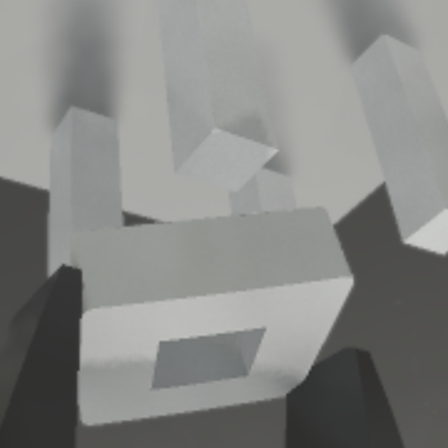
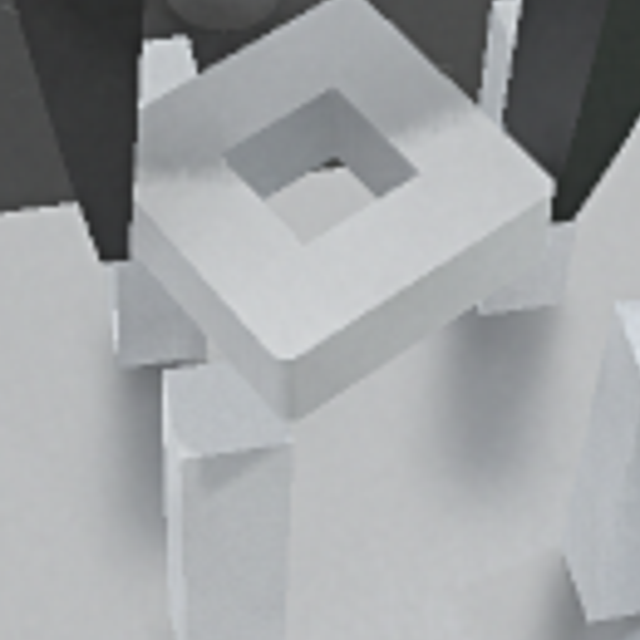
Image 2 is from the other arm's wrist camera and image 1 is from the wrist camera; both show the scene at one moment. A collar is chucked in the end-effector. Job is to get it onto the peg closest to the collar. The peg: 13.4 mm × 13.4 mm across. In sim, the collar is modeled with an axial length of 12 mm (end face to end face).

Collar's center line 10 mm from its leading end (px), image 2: (319, 176)
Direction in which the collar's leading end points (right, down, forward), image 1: [-0.22, -0.75, 0.62]
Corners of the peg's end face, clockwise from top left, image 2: (161, 370), (270, 354), (293, 442), (180, 459)
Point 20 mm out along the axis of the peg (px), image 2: (227, 296)
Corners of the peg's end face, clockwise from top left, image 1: (215, 127), (278, 149), (236, 192), (174, 173)
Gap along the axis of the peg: 0.028 m

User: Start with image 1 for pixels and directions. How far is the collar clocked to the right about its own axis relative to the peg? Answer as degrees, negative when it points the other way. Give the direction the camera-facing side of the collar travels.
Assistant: -24

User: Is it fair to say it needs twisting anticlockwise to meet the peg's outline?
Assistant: No
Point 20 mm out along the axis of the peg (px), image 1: (241, 257)
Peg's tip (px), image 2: (226, 406)

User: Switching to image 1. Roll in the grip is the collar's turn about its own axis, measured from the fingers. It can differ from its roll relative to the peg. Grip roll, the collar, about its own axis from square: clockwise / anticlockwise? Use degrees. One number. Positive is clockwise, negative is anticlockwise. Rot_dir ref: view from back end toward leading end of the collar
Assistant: -25
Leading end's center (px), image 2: (322, 232)

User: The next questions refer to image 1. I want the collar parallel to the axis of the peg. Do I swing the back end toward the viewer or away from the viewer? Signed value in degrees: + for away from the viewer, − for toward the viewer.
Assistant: 1
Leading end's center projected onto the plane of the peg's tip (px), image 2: (313, 390)
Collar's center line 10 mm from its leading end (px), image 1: (203, 348)
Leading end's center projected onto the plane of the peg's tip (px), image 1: (173, 146)

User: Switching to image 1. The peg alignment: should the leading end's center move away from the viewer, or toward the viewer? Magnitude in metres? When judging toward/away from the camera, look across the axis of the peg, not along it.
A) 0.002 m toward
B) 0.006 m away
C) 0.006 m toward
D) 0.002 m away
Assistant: B

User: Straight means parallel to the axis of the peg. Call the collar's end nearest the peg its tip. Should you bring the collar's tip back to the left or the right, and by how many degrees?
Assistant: The right, 7°

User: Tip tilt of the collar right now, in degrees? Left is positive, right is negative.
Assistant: +7°
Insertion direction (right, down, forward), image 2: [-0.04, 0.64, 0.77]
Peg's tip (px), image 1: (226, 161)
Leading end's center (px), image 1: (189, 290)

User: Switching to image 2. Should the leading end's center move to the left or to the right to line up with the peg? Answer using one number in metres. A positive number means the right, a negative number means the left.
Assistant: -0.010

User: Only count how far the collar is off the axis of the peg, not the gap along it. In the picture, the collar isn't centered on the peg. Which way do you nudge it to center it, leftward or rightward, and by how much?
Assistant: Leftward, 10 mm
